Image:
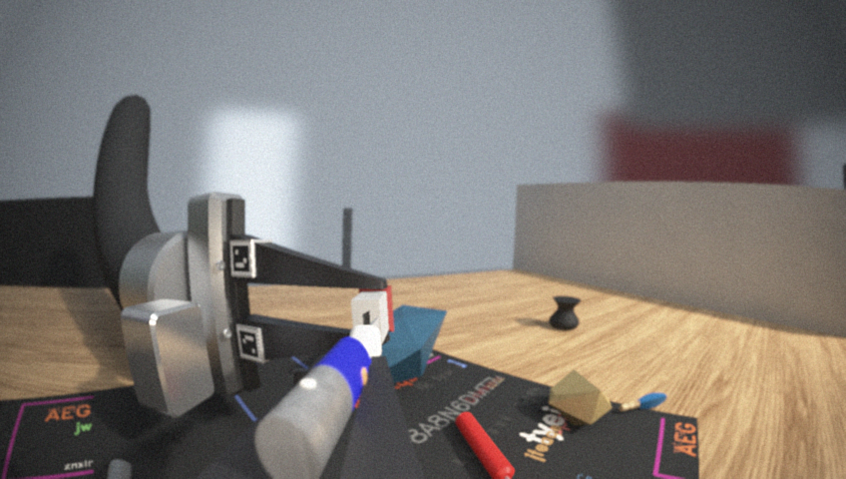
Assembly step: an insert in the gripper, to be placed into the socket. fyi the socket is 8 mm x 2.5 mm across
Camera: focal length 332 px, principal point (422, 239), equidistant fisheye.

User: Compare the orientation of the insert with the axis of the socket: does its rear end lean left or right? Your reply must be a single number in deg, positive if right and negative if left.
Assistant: -1

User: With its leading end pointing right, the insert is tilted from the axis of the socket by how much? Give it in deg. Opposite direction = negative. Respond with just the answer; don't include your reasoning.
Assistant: 1

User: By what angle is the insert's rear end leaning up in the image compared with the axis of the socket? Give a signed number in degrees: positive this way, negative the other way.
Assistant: 0

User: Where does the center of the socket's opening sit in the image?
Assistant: (366, 322)

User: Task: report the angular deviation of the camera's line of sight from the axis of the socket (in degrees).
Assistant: 18

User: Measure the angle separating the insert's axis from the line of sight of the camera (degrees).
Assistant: 18

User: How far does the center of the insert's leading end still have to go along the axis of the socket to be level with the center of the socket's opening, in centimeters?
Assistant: 0.37 cm

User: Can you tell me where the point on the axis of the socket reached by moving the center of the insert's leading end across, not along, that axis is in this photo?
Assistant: (364, 325)

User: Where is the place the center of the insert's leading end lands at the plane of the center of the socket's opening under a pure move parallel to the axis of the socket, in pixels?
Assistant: (378, 324)

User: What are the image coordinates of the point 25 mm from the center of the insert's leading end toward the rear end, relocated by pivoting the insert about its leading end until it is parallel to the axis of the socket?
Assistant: (360, 353)
